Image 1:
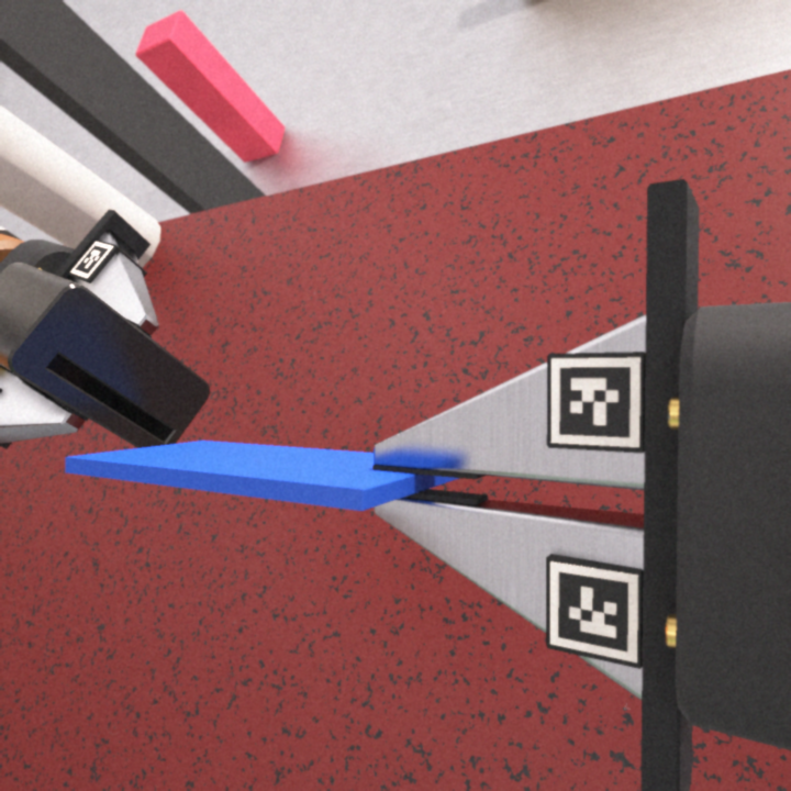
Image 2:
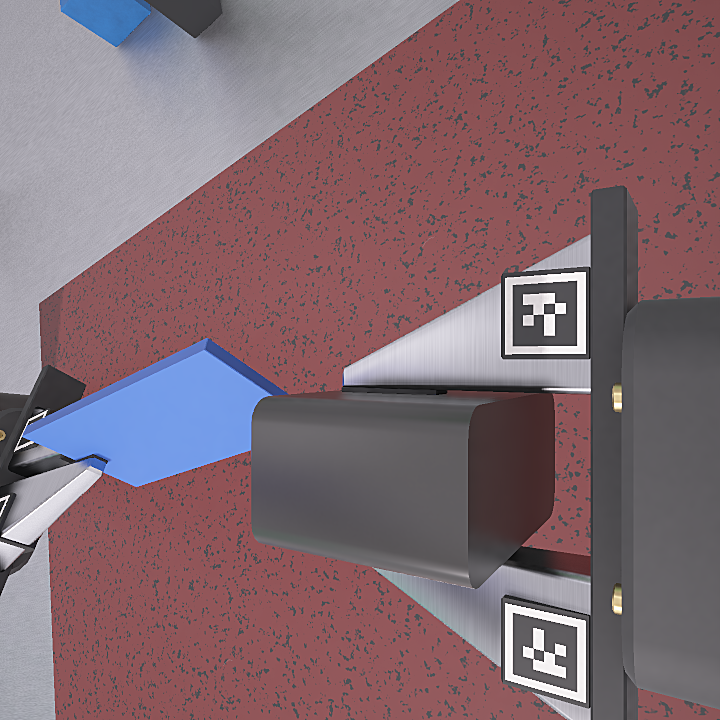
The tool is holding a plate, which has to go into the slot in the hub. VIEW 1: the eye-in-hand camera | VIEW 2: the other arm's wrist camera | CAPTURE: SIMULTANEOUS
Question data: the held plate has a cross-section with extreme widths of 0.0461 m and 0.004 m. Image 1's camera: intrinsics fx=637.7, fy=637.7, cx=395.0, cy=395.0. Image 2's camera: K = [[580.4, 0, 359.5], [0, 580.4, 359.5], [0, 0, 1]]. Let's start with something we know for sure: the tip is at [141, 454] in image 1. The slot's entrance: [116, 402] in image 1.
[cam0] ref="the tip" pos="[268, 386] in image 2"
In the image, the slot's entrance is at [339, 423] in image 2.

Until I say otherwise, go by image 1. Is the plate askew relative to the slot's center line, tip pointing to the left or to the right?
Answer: left

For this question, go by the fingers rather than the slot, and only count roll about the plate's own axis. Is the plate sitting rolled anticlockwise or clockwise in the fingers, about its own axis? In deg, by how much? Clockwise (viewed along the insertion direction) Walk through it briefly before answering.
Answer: Across its tip, its midline runs from [141, 447] to [141, 461]
Square in the fingers, that would run from [141, 447] to [141, 461]
So it's rolled about 0°
Final answer: 0°

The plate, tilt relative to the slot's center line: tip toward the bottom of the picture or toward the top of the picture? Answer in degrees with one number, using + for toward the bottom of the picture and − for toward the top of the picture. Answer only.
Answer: 11

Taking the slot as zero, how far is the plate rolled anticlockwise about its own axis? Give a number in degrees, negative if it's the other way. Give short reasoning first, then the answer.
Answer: Across its tip, its midline runs from [141, 447] to [141, 461]
Matched to the slot, that would run from [144, 448] to [138, 461]
So it's rolled about 32° anticlockwise
Final answer: 32

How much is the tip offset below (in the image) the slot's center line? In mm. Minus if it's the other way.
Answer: 7.4

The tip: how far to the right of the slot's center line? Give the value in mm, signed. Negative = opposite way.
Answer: -5.4

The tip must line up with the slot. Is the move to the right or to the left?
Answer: right
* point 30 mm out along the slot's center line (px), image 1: [163, 431]
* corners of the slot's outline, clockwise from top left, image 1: [59, 354], [174, 430], [165, 442], [47, 368]
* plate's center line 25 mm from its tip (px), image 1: [202, 460]
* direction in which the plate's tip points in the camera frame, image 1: [-0.86, -0.02, 0.51]
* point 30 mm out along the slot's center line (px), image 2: [250, 417]
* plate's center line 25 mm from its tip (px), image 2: [209, 409]
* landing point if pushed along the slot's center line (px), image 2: [343, 388]
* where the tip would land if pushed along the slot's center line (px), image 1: [103, 428]
